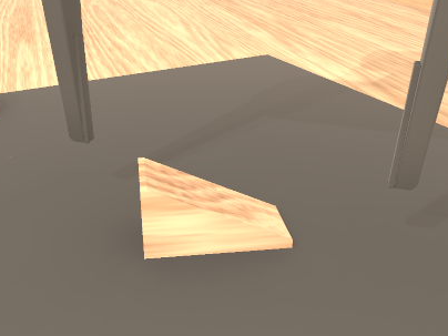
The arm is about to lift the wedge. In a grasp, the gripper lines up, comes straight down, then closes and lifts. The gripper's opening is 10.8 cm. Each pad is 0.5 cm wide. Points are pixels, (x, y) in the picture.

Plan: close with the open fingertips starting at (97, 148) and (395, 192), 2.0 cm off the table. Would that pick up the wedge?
No.
